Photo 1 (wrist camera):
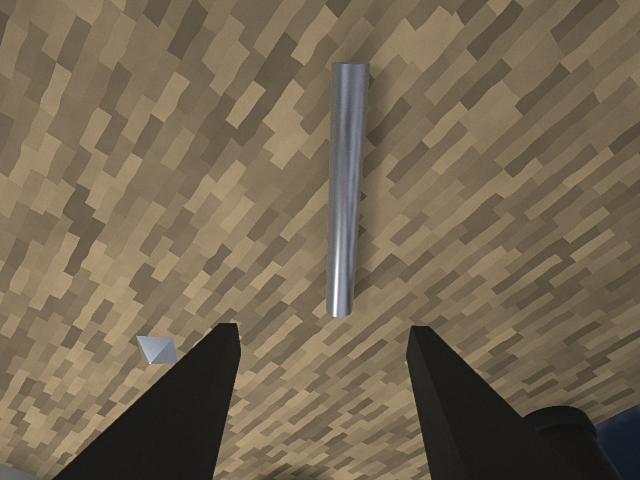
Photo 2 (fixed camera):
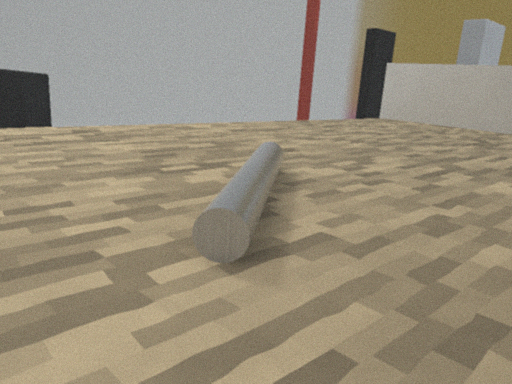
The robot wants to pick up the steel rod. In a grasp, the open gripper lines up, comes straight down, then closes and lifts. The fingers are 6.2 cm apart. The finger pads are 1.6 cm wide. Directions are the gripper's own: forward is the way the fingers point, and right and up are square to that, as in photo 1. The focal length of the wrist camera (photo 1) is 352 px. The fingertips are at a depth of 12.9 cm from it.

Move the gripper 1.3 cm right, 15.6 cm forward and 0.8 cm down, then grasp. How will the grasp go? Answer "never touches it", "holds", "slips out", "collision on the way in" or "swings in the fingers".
slips out

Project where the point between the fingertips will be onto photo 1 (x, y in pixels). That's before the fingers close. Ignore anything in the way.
(341, 195)
